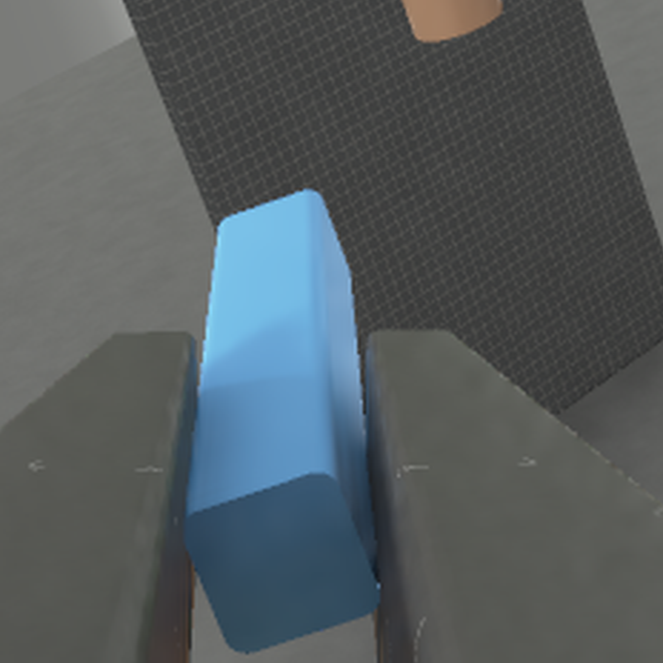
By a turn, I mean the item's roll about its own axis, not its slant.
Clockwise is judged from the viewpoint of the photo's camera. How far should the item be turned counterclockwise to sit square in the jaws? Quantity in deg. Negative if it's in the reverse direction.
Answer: -20
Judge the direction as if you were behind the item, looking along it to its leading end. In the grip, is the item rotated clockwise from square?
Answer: no
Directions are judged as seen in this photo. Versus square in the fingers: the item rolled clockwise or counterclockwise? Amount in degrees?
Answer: counterclockwise, 20°
